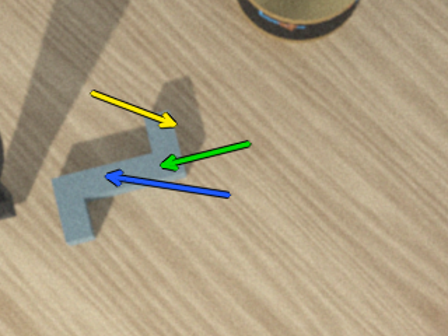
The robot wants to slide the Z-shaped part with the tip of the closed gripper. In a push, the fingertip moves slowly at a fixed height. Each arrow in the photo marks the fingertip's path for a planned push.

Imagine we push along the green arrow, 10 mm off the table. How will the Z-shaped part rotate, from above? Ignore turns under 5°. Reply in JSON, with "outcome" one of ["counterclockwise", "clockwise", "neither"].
{"outcome": "neither"}
